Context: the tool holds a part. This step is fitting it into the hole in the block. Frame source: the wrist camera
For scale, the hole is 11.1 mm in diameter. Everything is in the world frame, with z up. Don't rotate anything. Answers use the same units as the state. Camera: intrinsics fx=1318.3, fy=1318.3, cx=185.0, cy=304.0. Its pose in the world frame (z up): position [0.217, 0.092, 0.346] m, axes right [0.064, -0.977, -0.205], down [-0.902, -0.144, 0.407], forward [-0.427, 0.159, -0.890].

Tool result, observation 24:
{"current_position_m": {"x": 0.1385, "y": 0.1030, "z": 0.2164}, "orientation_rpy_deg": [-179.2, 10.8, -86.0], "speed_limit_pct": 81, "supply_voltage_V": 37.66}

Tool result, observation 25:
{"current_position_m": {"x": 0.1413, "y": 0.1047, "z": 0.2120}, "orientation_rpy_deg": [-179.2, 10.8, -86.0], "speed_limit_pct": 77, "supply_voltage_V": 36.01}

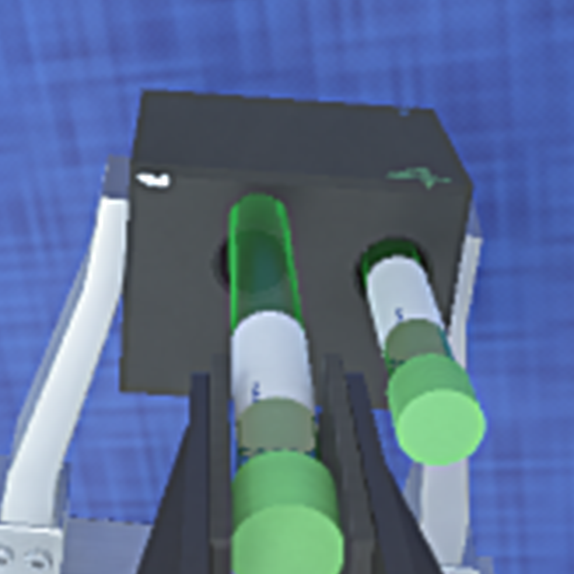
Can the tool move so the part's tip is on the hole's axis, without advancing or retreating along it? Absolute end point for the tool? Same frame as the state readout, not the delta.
{"x": 0.1331, "y": 0.1048, "z": 0.2120}

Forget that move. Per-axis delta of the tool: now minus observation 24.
{"x": 0.0028, "y": 0.0017, "z": -0.0044}
